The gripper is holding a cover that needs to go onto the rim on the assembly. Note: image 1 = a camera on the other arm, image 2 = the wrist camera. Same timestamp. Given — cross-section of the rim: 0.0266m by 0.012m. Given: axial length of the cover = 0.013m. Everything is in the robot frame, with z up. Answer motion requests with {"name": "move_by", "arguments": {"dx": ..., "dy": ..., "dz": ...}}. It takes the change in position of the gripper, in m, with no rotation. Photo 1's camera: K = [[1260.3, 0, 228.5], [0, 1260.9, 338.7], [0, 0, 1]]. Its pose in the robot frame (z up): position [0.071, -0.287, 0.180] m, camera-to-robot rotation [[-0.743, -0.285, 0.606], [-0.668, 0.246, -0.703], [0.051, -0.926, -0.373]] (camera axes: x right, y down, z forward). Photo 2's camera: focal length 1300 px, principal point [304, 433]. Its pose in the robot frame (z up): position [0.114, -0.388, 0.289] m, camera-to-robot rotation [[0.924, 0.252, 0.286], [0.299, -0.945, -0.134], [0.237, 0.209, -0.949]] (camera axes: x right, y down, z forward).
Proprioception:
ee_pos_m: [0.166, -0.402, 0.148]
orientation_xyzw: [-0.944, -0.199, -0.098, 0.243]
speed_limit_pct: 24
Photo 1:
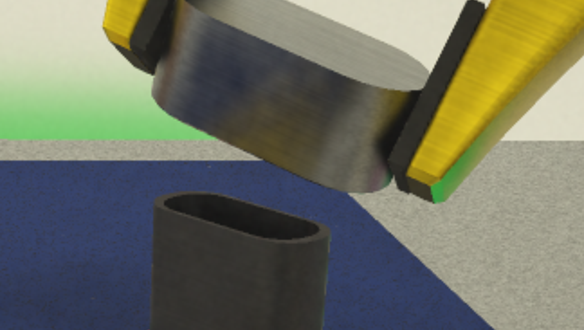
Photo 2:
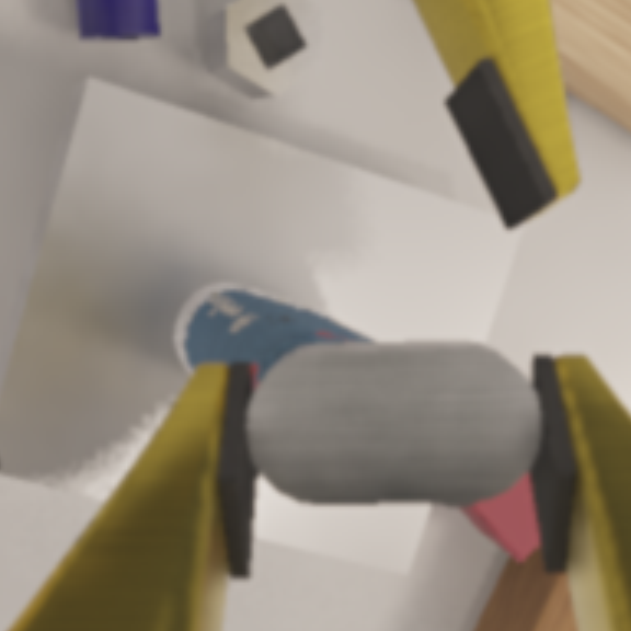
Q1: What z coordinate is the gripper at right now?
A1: 0.148
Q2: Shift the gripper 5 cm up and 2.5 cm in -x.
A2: {"name": "move_by", "arguments": {"dx": -0.025, "dy": 0.000, "dz": 0.050}}
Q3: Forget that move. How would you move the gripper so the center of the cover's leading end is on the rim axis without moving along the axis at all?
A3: {"name": "move_by", "arguments": {"dx": 0.009, "dy": -0.005, "dz": 0.000}}
